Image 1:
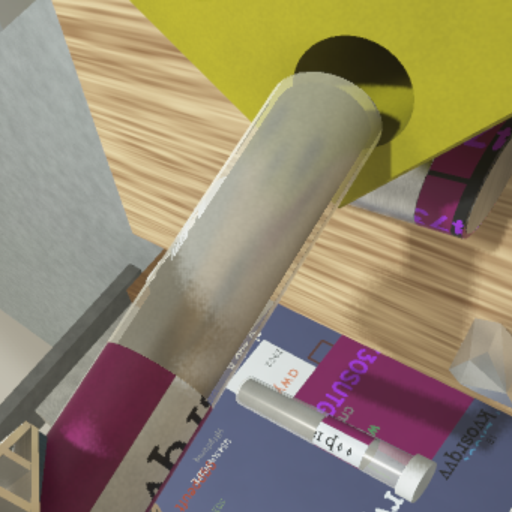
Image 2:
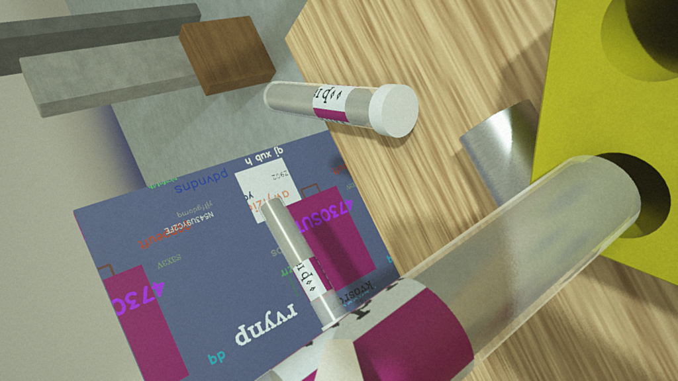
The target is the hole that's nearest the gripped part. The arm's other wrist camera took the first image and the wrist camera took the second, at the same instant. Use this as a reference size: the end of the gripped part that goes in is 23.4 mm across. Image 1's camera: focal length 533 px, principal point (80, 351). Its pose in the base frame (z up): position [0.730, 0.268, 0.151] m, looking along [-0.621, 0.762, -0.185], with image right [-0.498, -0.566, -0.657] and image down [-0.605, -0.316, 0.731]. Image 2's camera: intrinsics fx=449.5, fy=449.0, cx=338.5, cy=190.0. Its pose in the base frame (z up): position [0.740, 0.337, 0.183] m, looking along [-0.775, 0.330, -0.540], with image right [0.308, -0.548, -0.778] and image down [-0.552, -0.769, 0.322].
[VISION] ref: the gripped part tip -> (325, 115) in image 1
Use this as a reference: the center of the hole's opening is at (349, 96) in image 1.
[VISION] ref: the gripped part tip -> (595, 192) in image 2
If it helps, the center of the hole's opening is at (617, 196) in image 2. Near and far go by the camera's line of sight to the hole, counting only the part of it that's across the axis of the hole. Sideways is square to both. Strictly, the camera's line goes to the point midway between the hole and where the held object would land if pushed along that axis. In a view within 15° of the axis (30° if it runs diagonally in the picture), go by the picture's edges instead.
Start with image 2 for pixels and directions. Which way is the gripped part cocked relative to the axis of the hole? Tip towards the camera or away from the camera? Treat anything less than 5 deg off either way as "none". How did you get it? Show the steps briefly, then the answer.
If it were straight, the gripped part would be seen about 31° from end-on
It's seen about 40° from end-on
Its tail end leans 40 - 31 = 9° away from the camera, so its tip points towards the camera
Final answer: Towards

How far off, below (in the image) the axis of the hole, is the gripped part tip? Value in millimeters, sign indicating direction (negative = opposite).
-3.8

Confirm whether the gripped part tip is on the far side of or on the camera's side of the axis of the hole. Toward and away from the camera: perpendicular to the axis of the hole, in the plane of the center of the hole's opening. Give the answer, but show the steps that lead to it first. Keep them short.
Image 2: tip at (595, 192), hole at (617, 196)
Image 1: tip at (325, 115), hole at (349, 96)
Let g be the gap along the axis, d the offset away from image 2's camera, and s the offset downward in image 2
s ≈ -3.8 mm
In image 2 it looks 3.1 mm out along the axis: 0.5 g + 0.86 d + 0.02 s = 3.1
In image 1 it looks -1.1 mm across the axis (right is positive): 0.74 d + 0.68 s = -1.1
Solving: g = 2.9 mm, d = 2.0 mm
Final answer: Far side

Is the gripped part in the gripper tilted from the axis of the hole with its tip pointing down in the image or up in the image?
Up
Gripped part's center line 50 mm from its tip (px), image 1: (197, 315)
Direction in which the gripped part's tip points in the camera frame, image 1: [0.55, -0.83, 0.12]
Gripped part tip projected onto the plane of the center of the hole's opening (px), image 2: (600, 189)
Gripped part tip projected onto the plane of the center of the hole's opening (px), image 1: (333, 106)
